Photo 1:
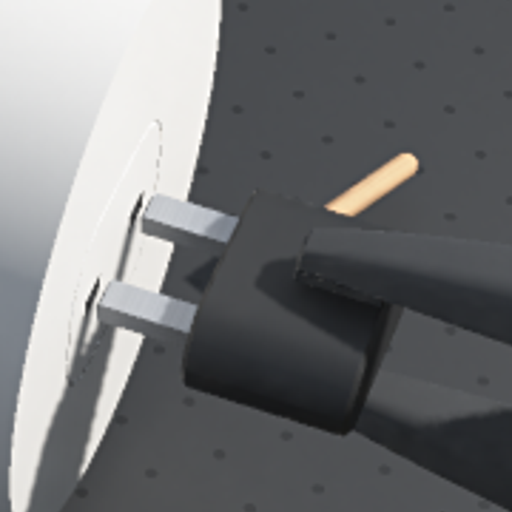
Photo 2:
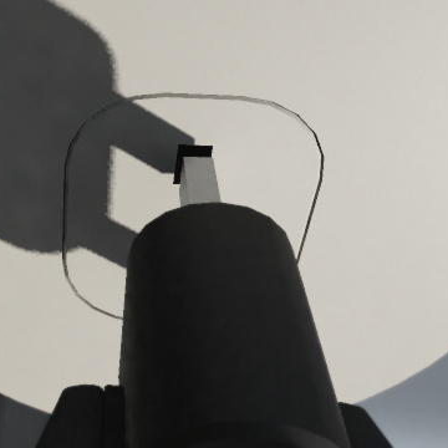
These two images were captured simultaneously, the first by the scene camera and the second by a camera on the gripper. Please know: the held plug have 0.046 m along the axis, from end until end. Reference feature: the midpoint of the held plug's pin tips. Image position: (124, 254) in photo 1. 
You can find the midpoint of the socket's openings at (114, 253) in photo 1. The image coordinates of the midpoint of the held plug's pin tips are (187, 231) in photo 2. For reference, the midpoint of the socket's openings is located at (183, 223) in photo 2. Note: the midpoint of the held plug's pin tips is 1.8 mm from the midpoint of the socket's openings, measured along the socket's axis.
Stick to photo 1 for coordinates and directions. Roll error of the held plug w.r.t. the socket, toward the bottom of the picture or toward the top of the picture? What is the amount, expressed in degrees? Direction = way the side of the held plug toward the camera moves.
down, 1 deg

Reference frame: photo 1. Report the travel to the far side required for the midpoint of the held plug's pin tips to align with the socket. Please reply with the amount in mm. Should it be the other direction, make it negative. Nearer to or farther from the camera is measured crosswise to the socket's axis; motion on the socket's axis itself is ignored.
0.3

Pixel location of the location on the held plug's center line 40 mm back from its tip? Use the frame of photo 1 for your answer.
(348, 325)

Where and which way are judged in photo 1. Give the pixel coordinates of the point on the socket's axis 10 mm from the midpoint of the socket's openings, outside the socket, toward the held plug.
(170, 270)

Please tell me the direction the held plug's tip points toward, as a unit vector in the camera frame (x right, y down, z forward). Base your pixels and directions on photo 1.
[-0.94, -0.31, 0.13]

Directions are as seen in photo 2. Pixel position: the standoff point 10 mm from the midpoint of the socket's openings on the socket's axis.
(189, 271)

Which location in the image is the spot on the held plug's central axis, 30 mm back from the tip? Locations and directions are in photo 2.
(208, 407)

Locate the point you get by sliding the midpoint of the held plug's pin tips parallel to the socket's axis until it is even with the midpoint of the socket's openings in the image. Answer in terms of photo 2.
(186, 223)

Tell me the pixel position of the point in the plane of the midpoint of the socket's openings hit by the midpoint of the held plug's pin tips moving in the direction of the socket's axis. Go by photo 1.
(114, 251)

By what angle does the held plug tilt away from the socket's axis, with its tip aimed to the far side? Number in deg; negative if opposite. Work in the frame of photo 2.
0
